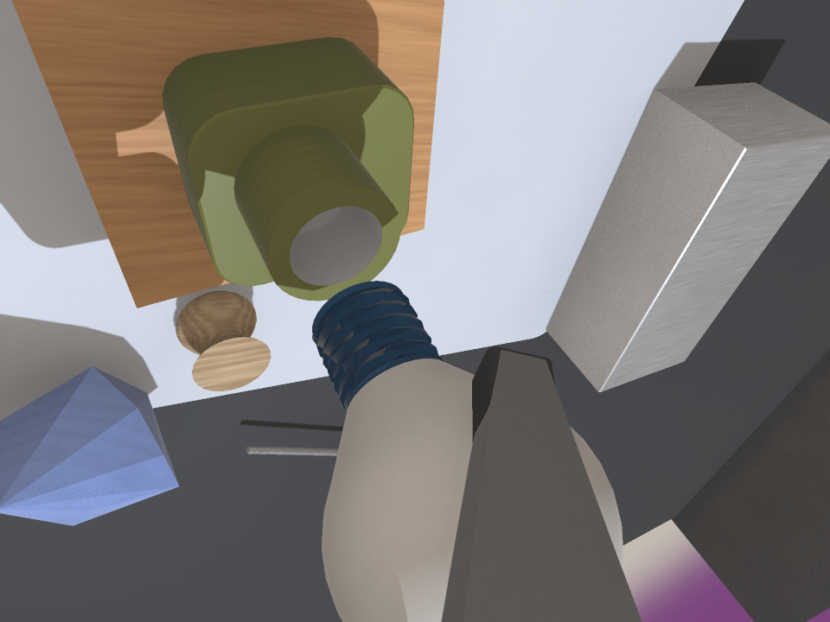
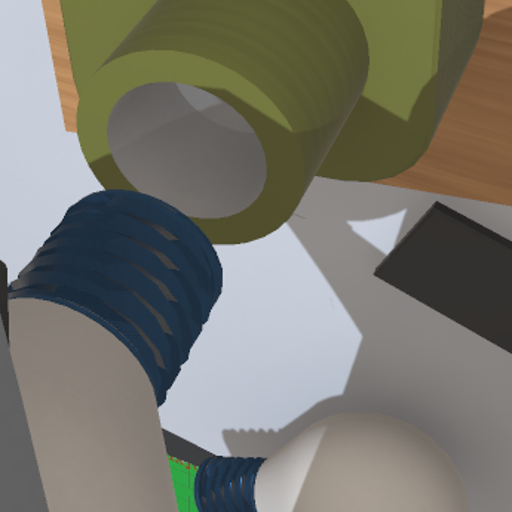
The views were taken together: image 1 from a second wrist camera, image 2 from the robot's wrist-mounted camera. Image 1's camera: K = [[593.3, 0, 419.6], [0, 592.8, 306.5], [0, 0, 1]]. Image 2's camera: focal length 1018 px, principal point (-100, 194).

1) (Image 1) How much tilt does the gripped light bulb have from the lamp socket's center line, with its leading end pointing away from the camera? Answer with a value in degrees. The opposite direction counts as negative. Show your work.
Leading end at (358, 315)
30 mm back along its center line: (439, 472)
If it were straight, that would be at (446, 464)
The difference has a component of 2.2 px away from the camera
At about 2.9 px/mm, that's 2.2 / 2.9 = 0.8 mm
Its rear end leans asin(0.8 / 30) = 2° that way, so its leading end points towards the camera
Final answer: -2

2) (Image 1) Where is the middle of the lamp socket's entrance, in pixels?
(337, 247)

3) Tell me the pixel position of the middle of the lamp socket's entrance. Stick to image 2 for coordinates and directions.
(183, 152)

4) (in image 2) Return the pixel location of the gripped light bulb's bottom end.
(141, 255)

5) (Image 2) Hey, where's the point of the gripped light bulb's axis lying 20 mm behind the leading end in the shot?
(47, 397)

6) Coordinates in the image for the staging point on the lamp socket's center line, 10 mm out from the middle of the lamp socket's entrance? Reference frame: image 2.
(143, 208)

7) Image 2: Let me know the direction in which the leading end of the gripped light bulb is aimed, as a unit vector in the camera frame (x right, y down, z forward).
[0.55, -0.57, 0.61]

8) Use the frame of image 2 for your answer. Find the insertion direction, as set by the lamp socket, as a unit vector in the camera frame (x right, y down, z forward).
[0.56, -0.60, 0.57]

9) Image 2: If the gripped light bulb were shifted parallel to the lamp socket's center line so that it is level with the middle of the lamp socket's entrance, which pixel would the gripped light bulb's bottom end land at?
(209, 155)

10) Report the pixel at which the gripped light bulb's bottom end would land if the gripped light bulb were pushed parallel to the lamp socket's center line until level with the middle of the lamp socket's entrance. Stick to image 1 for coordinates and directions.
(322, 253)
